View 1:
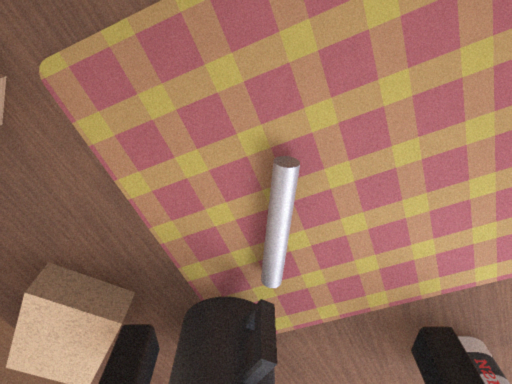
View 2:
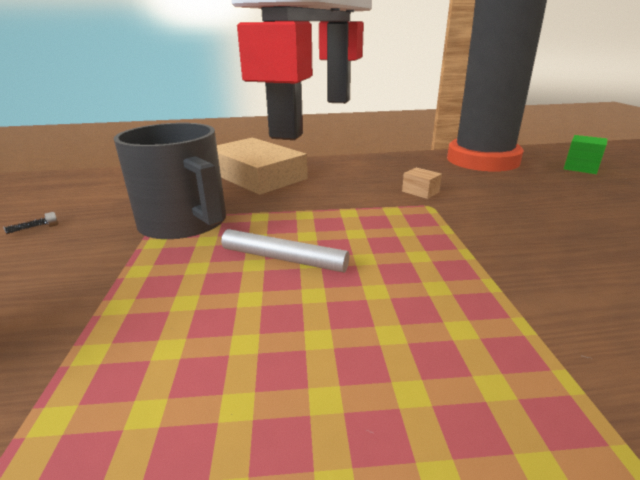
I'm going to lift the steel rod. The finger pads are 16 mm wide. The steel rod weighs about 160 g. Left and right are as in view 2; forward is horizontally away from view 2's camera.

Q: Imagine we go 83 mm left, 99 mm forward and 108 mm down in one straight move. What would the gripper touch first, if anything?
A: The mug
